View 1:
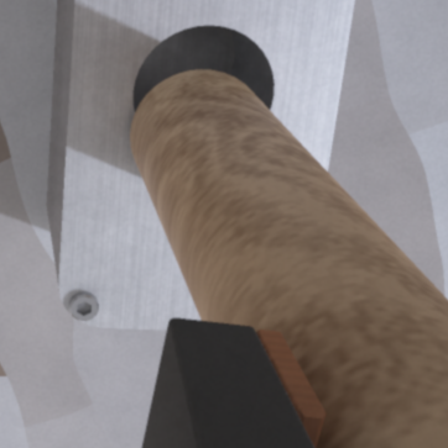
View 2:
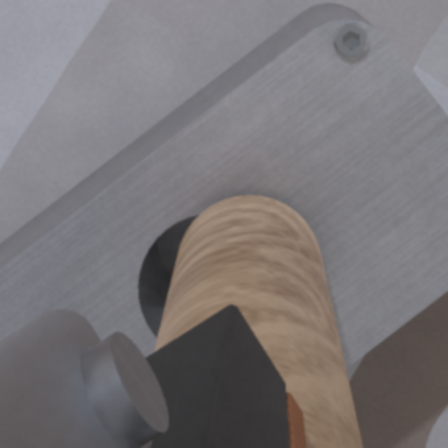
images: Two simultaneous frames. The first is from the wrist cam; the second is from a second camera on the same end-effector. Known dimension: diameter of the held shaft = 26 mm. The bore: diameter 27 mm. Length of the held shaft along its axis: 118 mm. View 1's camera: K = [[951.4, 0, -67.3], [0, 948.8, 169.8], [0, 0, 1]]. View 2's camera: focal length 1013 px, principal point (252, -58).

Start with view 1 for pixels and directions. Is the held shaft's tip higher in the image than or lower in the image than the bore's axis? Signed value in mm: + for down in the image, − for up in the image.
8
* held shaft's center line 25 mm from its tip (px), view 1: (226, 179)
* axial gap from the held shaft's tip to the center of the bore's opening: 1 mm
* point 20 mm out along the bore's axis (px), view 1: (227, 124)
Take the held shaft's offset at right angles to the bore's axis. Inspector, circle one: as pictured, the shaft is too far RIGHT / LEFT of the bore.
Left
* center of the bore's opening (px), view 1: (203, 94)
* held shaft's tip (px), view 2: (249, 268)
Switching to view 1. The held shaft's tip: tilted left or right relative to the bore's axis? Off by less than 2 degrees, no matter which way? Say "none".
none
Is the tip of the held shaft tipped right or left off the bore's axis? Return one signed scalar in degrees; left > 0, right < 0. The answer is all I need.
0
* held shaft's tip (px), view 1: (197, 133)
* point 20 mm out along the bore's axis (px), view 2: (206, 332)
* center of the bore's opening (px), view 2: (213, 288)
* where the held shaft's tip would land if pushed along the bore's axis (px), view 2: (249, 265)
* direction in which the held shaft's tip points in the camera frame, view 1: [0.06, -0.35, 0.93]
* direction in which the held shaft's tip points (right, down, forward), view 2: [0.00, 0.00, 1.00]
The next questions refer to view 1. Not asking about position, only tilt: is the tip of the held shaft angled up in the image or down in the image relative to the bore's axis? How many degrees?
up, 1 degree
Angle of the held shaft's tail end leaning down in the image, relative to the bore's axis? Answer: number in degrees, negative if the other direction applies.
1
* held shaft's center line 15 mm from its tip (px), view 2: (249, 297)
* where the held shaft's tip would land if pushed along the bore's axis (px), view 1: (195, 131)
